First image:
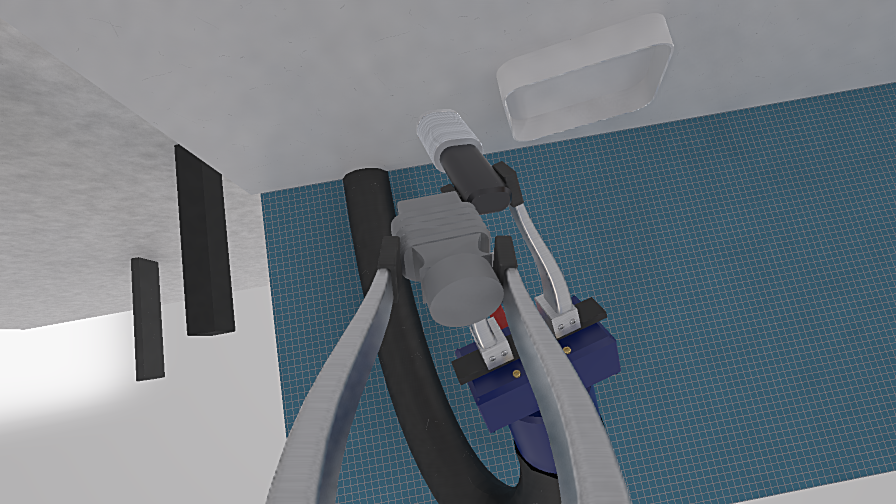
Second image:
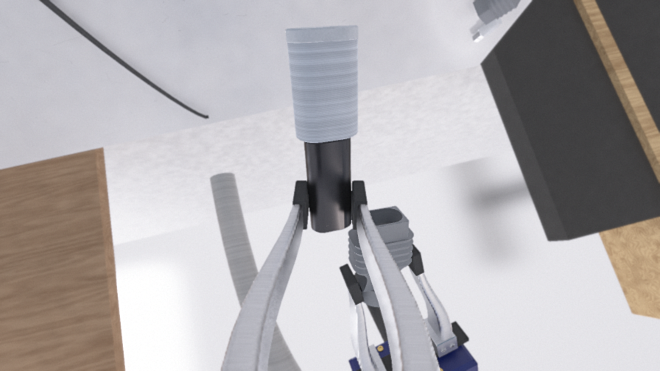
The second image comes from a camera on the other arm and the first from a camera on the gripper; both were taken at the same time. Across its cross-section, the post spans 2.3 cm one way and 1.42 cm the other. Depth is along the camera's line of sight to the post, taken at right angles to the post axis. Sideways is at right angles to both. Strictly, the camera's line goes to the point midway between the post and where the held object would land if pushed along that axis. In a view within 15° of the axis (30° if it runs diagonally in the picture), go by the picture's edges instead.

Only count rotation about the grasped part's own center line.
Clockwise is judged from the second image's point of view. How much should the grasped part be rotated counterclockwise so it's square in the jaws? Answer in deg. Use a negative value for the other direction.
3
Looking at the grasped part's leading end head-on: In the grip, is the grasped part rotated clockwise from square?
Yes
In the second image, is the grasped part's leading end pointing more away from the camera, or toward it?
Toward
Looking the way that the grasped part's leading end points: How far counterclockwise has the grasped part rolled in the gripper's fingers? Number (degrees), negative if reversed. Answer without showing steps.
3
